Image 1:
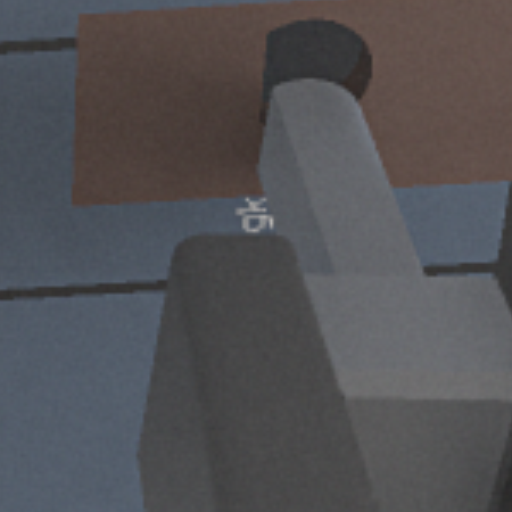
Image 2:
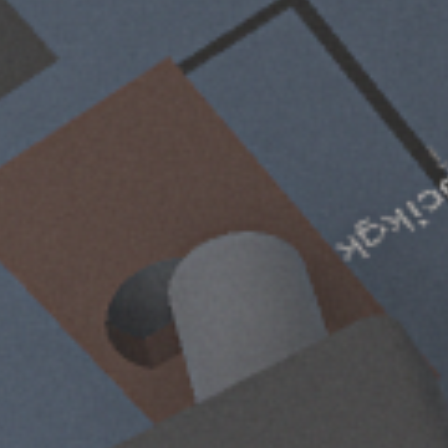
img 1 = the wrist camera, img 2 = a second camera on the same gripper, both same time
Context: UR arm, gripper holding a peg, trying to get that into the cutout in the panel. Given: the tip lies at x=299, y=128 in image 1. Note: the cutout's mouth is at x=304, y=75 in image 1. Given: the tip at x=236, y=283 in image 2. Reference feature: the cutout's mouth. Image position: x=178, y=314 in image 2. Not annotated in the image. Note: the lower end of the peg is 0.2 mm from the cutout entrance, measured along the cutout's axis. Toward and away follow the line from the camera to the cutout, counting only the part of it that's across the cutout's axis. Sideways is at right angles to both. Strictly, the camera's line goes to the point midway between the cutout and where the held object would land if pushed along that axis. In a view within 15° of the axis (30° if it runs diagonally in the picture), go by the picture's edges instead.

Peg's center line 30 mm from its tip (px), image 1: x=411, y=451
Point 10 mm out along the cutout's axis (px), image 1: x=340, y=172
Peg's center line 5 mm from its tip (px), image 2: x=253, y=339
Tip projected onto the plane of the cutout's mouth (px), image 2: x=235, y=280
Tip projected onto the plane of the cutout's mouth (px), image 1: x=298, y=126
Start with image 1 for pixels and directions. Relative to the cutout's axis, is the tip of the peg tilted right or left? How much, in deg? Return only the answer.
0 degrees
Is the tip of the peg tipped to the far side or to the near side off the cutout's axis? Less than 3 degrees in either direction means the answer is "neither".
neither
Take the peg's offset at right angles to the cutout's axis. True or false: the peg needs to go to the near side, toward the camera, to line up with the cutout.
True
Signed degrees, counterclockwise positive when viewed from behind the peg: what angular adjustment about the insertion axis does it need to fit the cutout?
+5
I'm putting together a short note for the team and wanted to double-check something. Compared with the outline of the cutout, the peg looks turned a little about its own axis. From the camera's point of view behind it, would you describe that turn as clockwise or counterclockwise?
Clockwise
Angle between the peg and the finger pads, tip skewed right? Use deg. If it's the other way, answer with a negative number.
1
